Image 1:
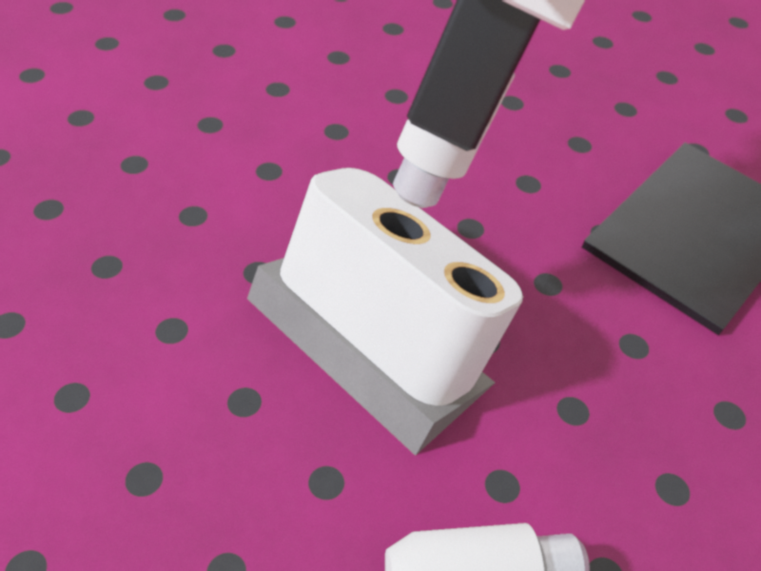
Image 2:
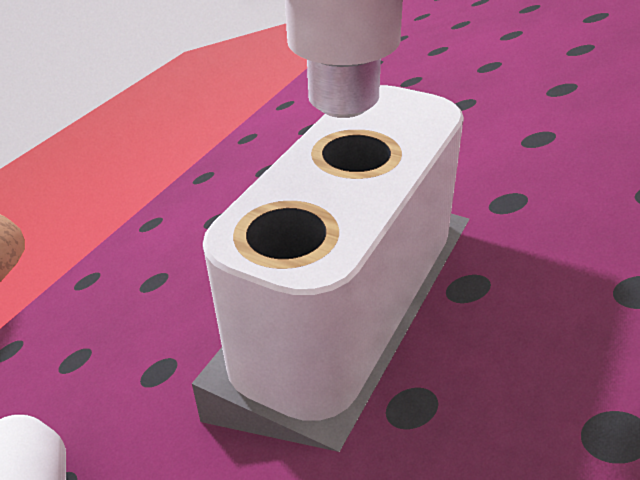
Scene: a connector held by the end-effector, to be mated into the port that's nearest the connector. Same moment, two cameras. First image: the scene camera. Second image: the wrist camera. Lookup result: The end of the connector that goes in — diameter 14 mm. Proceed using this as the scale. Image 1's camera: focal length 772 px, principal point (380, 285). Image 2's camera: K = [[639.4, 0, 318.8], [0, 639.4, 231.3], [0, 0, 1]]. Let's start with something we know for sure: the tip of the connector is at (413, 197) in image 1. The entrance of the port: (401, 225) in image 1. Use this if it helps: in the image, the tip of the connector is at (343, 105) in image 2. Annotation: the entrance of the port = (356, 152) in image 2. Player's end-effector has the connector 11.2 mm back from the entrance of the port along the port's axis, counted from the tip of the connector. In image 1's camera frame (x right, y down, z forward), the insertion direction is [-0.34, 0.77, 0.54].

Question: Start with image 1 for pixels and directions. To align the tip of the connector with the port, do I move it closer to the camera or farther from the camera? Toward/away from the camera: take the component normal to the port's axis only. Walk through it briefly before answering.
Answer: Image 1: tip at (413, 197), port at (401, 225)
Image 2: tip at (343, 105), port at (356, 152)
Let g be the gap along the axis, d the offset away from image 1's camera, and s the offset to the right in image 1
s ≈ -0.1 mm
In image 1 it looks 8.7 mm out along the axis: 0.88 g + 0.47 d = 8.7
In image 2 it looks -2.6 mm across the axis (right is positive): 1.0 d + 0.06 s = -2.6
Solving: g = 11.3 mm, d = -2.6 mm
So: farther
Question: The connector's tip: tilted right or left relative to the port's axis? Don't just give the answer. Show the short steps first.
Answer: Tip at (413, 197)
10 mm back along its center line: (426, 169)
If it were straight, that would be at (425, 168)
The difference has a component of 1.0 px right
At about 3.5 px/mm, that's 1.0 / 3.5 = 0.3 mm
Its tail end leans asin(0.3 / 10) = 2° that way, so its tip points left
So: left
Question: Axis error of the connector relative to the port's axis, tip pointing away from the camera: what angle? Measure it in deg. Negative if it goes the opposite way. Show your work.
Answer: If it were straight, the connector would be seen about 64° from end-on
It's seen about 64° from end-on
Its tail end leans 64 - 64 = 0°
So: 0
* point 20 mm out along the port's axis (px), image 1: (425, 169)
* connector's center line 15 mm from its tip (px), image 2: (343, 33)
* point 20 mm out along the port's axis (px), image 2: (357, 64)
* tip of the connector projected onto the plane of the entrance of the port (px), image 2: (344, 152)
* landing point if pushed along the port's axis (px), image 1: (399, 229)
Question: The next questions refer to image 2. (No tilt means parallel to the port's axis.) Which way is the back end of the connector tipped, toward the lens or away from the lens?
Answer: Toward the lens
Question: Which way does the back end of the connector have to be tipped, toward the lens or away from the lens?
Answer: Away from the lens
